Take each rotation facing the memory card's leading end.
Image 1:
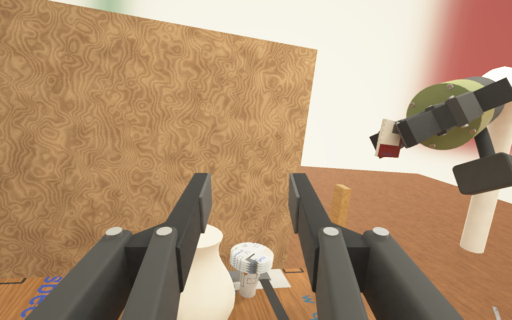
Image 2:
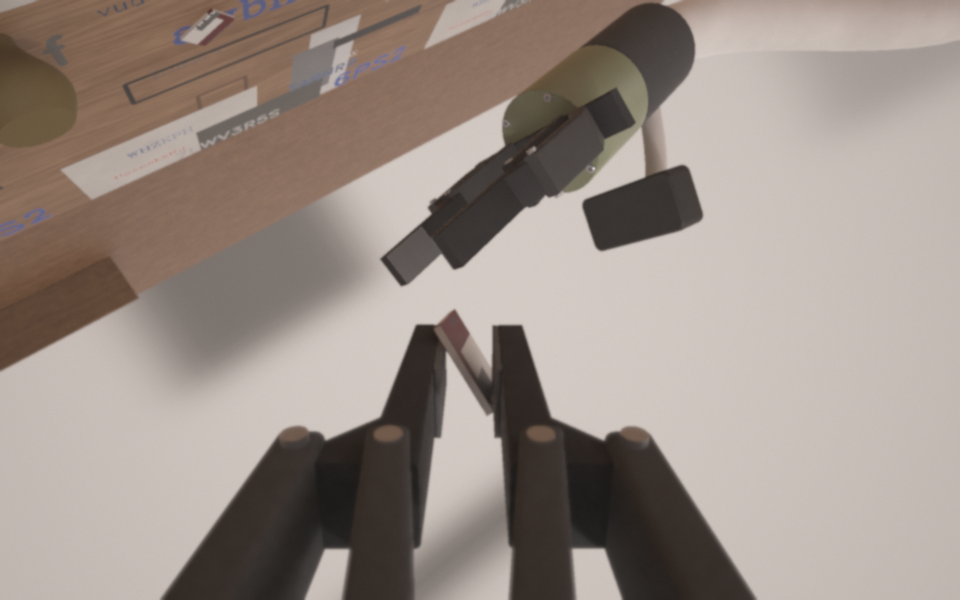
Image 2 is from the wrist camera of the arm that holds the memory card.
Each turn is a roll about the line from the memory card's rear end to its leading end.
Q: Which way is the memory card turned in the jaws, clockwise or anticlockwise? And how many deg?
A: 31.5° clockwise
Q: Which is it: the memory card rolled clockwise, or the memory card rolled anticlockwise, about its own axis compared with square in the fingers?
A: clockwise
